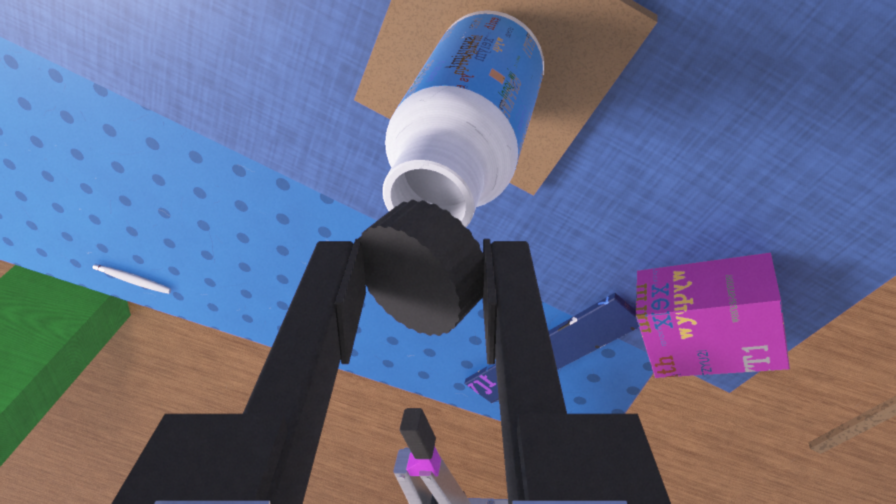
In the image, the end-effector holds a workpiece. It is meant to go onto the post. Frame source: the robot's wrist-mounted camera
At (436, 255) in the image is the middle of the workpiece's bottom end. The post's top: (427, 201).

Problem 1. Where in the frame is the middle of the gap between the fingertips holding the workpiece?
(423, 266)
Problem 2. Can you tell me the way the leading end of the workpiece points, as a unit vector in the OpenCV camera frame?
[0.56, -0.53, 0.63]
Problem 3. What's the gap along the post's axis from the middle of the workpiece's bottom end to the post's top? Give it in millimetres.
22.3 mm
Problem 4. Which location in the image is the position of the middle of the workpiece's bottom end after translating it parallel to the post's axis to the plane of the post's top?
(453, 211)
